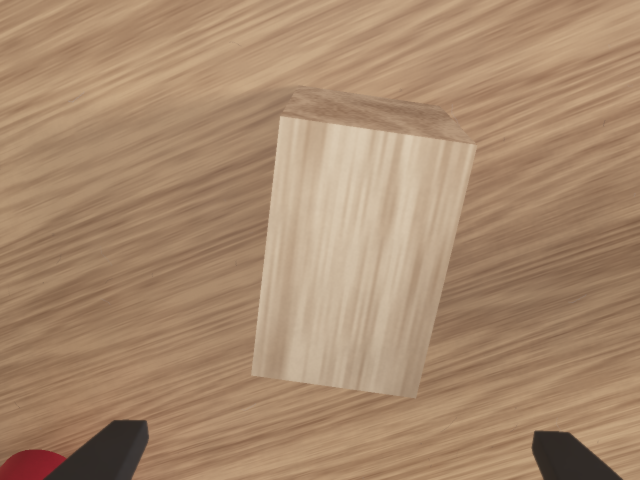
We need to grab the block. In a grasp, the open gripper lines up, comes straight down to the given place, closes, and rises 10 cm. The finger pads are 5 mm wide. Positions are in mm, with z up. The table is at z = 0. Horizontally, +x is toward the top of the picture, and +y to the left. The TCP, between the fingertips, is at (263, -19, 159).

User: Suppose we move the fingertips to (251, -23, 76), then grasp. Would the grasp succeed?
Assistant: No

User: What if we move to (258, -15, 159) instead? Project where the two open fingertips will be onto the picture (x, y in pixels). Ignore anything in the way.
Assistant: (125, 447) and (503, 458)

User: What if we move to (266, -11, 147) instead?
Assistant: (122, 371) and (469, 379)

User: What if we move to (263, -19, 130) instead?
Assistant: (190, 337) and (491, 344)
